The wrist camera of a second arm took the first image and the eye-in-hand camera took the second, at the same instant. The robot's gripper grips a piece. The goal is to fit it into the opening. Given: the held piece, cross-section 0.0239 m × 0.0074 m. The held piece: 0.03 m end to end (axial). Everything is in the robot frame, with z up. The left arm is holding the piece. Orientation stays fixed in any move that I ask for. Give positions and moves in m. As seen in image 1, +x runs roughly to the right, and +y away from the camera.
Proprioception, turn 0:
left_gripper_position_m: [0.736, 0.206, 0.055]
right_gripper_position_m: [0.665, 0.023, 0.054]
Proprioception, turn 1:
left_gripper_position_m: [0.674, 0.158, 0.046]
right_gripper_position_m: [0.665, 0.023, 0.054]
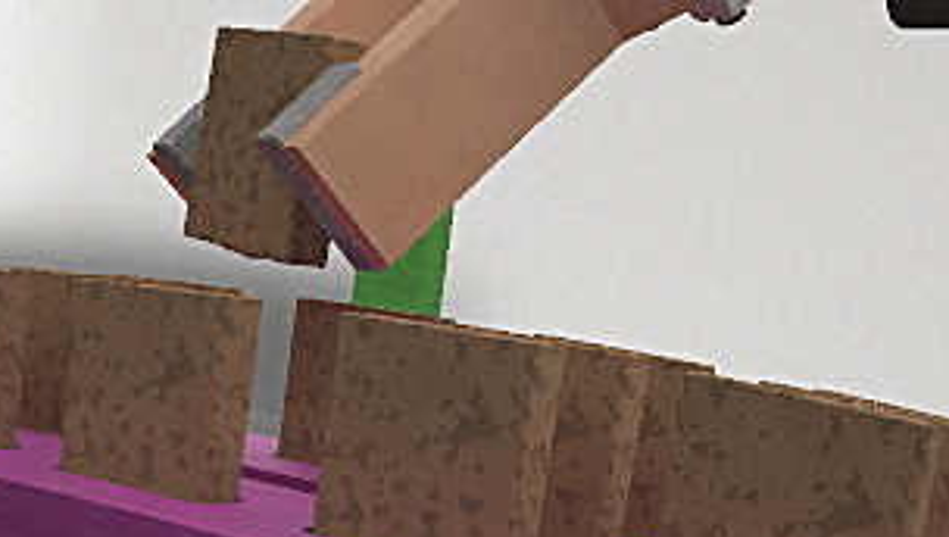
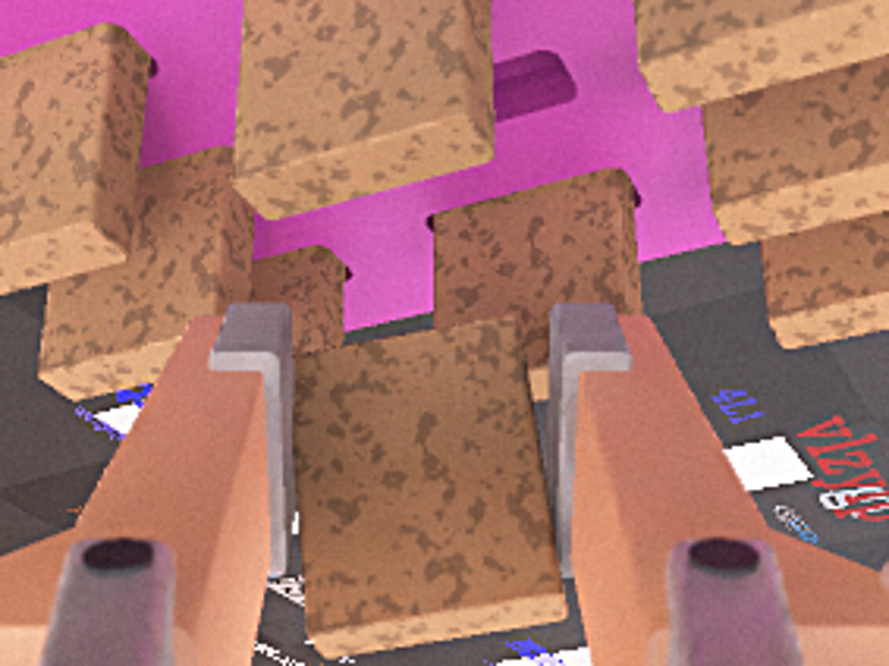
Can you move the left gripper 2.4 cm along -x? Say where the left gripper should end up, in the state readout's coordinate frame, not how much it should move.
[0.650, 0.158, 0.046]
